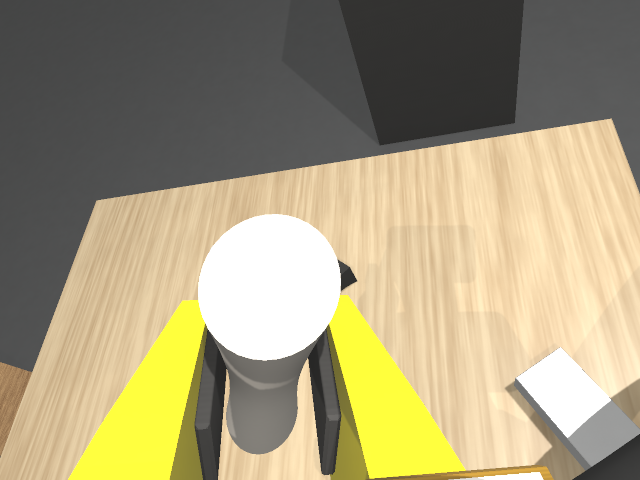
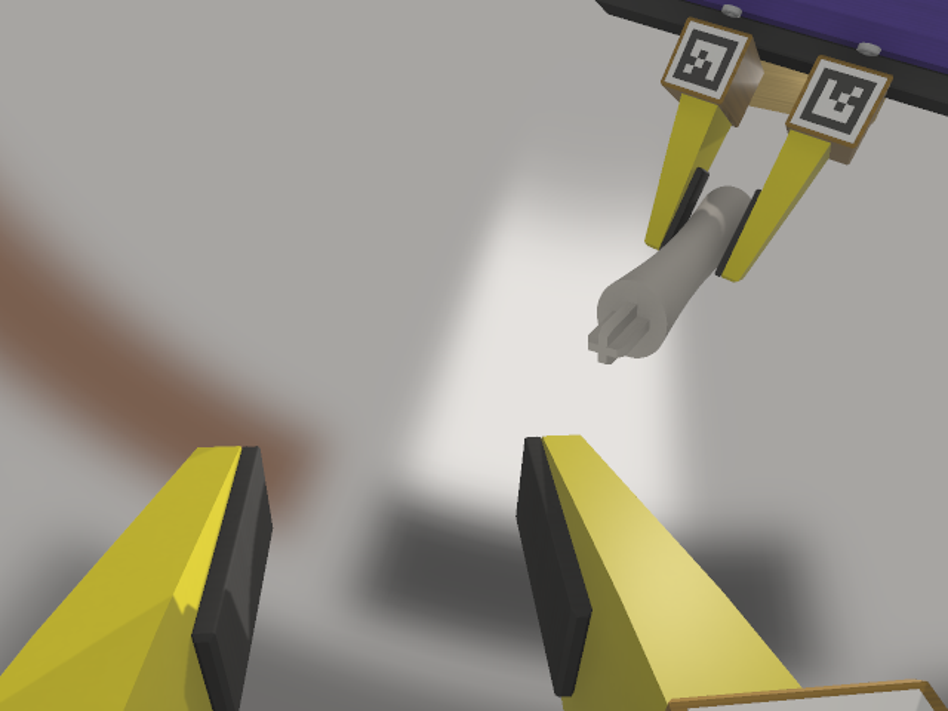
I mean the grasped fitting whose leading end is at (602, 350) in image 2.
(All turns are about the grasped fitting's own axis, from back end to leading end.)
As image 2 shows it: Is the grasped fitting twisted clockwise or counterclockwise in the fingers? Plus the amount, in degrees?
14.0° counterclockwise
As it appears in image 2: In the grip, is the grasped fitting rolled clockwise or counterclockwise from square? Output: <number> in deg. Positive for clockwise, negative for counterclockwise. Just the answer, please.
-14.0
